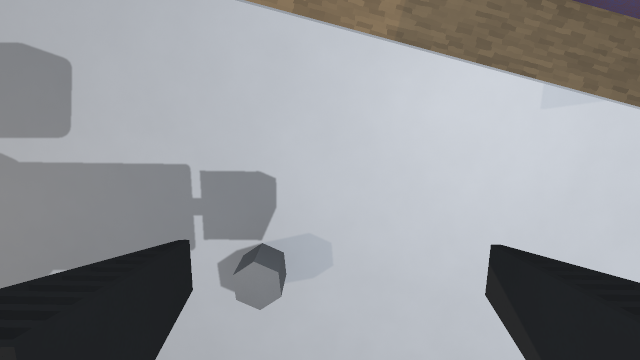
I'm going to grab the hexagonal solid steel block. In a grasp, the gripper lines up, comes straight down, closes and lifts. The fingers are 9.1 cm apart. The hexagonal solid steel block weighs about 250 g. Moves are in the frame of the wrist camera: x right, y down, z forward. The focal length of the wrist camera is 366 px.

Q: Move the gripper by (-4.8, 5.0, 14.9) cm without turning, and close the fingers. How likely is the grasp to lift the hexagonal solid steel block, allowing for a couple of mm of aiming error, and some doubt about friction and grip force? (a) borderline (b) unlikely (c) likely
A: a

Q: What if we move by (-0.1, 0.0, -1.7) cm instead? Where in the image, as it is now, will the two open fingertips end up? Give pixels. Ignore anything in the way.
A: (165, 280) and (515, 286)

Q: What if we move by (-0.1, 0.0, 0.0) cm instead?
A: (186, 265) and (483, 270)

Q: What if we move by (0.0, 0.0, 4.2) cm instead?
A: (225, 242) and (442, 245)

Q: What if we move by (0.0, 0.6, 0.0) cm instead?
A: (191, 285) and (487, 290)

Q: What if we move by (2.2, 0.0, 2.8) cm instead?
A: (273, 248) and (511, 251)

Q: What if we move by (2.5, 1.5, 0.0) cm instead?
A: (270, 313) and (568, 318)

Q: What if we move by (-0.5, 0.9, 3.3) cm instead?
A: (207, 269) and (436, 273)

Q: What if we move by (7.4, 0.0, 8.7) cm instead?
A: (383, 228) and (551, 230)
